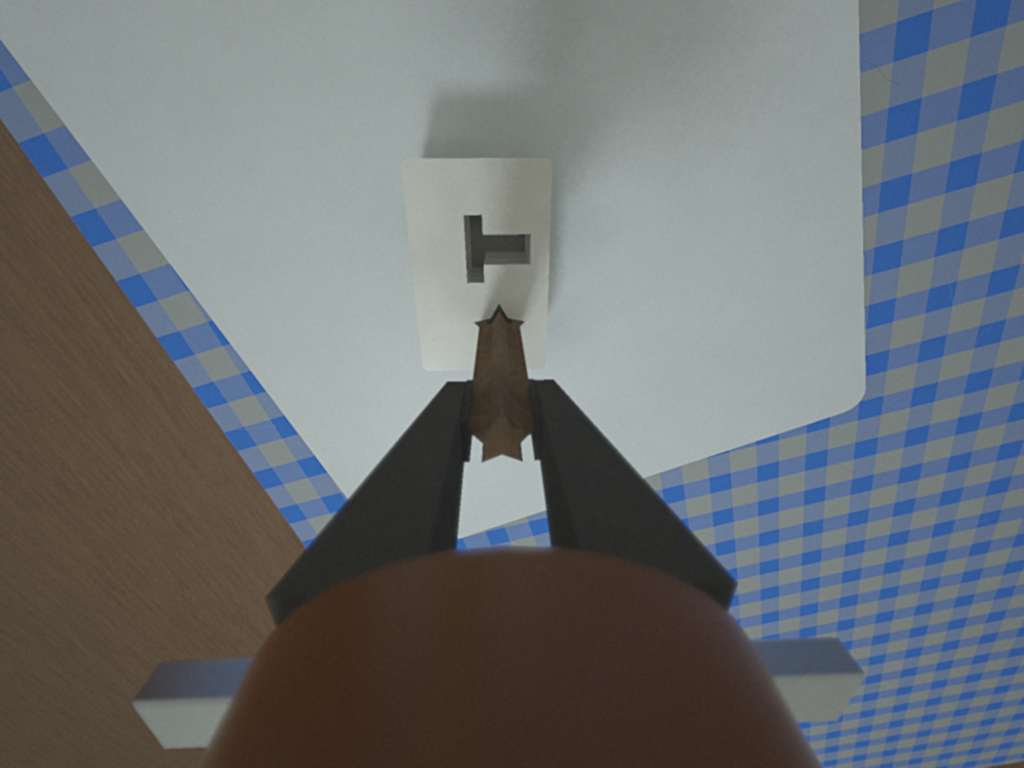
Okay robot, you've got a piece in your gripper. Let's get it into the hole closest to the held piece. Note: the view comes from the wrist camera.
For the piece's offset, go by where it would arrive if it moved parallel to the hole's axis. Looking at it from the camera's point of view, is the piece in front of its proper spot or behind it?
behind
